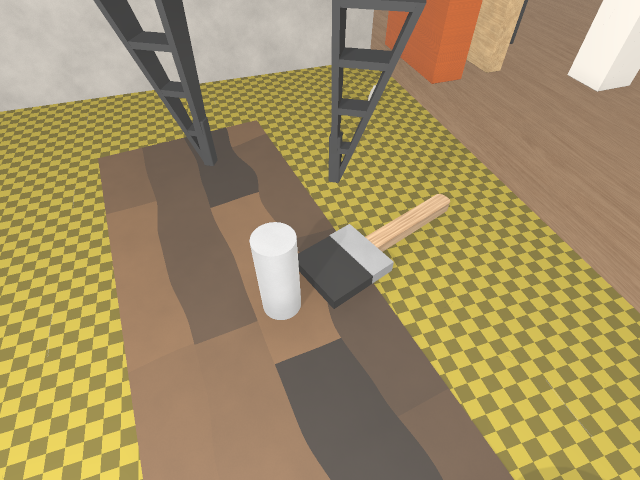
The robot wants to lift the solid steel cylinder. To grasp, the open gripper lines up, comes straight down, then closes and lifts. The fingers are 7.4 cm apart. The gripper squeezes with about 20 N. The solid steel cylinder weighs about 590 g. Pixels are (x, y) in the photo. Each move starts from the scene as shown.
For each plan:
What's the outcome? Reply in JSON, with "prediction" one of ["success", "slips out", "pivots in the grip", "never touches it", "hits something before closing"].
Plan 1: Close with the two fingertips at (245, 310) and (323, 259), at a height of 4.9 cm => {"prediction": "slips out"}
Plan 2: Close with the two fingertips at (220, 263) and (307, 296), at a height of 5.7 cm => {"prediction": "slips out"}
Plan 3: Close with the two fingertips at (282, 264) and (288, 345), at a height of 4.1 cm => {"prediction": "hits something before closing"}
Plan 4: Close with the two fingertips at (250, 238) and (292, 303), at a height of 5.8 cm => {"prediction": "success"}
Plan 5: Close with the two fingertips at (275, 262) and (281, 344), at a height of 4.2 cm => {"prediction": "hits something before closing"}
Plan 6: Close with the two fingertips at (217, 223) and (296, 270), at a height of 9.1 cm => {"prediction": "never touches it"}
